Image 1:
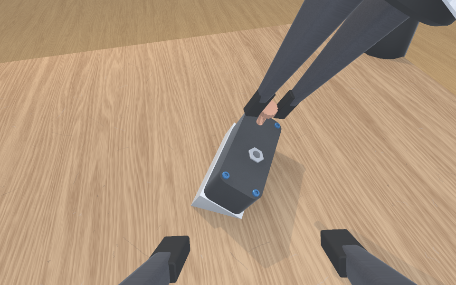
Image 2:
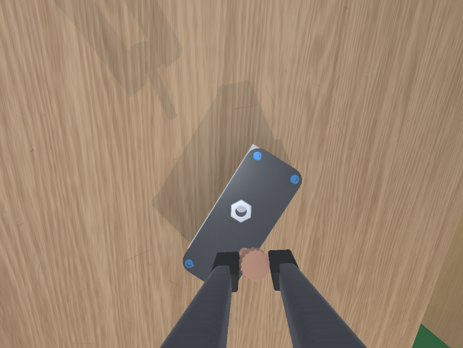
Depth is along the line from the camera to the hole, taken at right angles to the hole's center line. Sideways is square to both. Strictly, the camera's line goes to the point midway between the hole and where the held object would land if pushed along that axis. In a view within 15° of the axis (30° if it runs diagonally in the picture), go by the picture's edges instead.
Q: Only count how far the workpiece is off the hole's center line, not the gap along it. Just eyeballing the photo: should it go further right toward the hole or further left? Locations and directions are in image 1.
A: It should go further right.

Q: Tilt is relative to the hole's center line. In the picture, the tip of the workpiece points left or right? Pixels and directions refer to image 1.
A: right

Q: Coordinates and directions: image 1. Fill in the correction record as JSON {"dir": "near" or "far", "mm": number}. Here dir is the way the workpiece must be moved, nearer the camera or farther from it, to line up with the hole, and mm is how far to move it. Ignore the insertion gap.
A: {"dir": "near", "mm": 11.4}

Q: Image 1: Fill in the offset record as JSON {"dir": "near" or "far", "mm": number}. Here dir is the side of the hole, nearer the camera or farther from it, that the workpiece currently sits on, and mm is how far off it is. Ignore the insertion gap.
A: {"dir": "far", "mm": 11.4}

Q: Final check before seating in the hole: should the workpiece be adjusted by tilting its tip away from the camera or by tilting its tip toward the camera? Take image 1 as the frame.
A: It should be adjusted by tilting its tip 15° toward the camera.

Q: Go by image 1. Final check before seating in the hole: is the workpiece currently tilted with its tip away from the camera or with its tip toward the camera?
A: It is tilted with its tip 15° away from the camera.

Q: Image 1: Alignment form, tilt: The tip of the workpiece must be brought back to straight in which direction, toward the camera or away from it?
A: The tip must be brought back 15° toward the camera.
